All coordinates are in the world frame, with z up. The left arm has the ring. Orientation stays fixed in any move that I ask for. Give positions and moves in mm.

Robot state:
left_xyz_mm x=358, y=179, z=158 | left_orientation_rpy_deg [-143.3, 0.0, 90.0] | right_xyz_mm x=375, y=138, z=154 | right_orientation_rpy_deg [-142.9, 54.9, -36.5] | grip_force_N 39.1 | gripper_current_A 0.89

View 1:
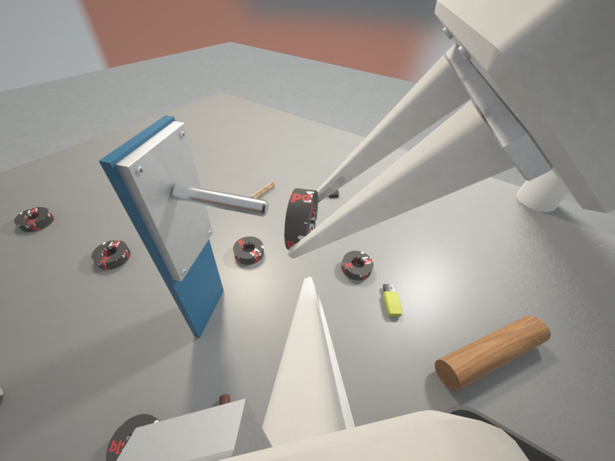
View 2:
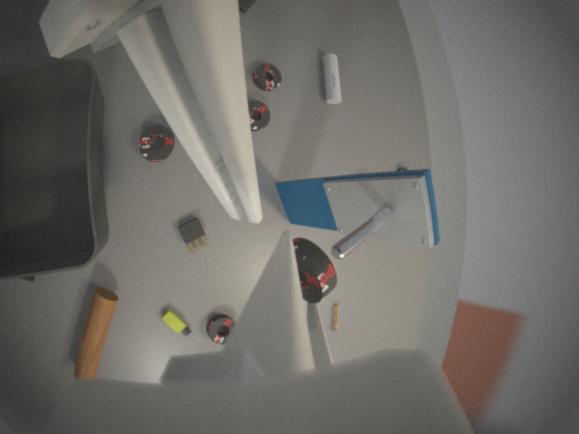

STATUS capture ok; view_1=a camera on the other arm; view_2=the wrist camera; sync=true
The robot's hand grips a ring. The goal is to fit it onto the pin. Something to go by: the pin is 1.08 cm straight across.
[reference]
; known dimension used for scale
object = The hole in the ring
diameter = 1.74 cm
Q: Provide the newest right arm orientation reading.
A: [-142.9, 54.9, -36.5]
